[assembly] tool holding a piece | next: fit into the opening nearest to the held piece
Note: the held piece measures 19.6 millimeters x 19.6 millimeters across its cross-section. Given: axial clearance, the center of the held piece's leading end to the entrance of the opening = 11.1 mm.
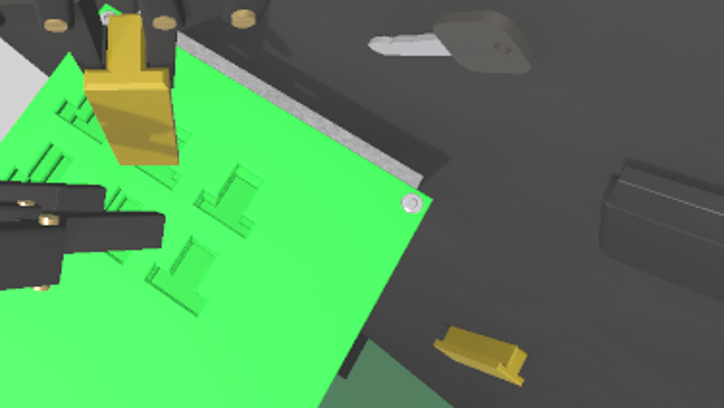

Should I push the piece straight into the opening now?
No. Swing the piece's rear end 2° toward the bottom of the picture, pivoting on its tip. Twist it 34° clockwise, as seen from its rear end. Shift the piece 4.1 mm right and 1.0 mm toward the bottom of the picture. Then guide it straight in.
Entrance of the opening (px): [163, 148]
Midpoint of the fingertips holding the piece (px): [133, 71]
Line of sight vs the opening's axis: 14°
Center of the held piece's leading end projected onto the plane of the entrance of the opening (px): [152, 145]
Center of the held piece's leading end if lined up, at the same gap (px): [161, 140]
